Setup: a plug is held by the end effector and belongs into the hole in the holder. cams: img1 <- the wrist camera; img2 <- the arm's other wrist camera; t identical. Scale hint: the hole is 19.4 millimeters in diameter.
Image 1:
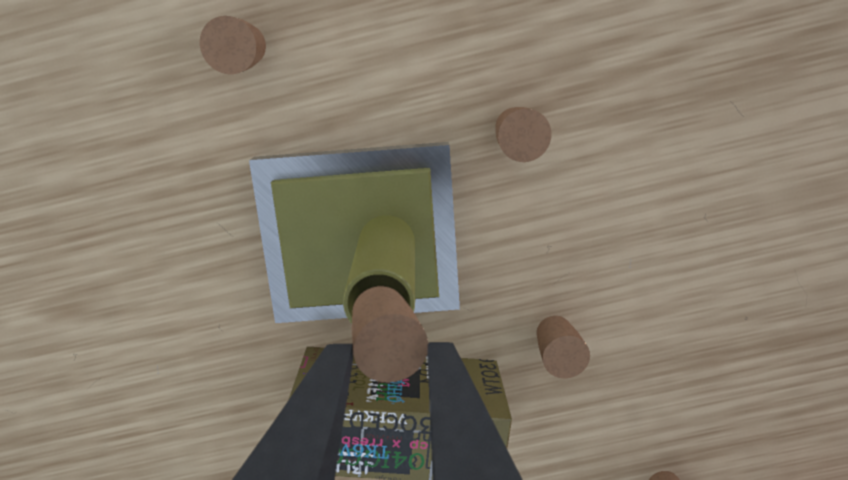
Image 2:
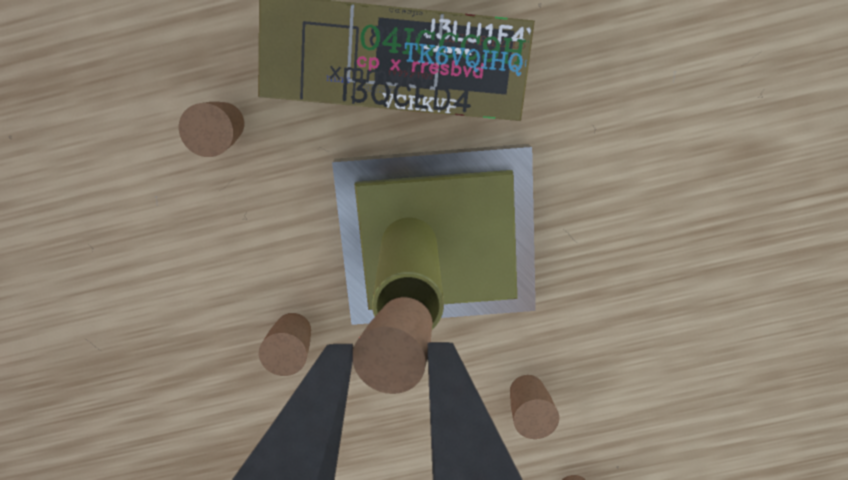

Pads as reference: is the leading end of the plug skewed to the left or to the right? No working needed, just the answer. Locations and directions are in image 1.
Left
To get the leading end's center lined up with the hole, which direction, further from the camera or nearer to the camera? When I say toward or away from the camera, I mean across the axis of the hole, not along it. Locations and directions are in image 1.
Further
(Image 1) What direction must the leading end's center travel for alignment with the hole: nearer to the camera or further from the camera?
Further
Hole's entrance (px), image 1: [379, 303]
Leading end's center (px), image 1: [379, 311]
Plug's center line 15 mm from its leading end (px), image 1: [386, 333]
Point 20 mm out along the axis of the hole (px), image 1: [375, 332]
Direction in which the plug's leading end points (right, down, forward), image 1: [-0.20, -0.30, 0.93]
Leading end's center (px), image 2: [405, 322]
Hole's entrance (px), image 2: [408, 306]
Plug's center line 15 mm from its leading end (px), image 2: [395, 345]
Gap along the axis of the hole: 9 mm
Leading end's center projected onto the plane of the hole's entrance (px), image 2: [406, 310]
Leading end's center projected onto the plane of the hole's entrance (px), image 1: [380, 299]
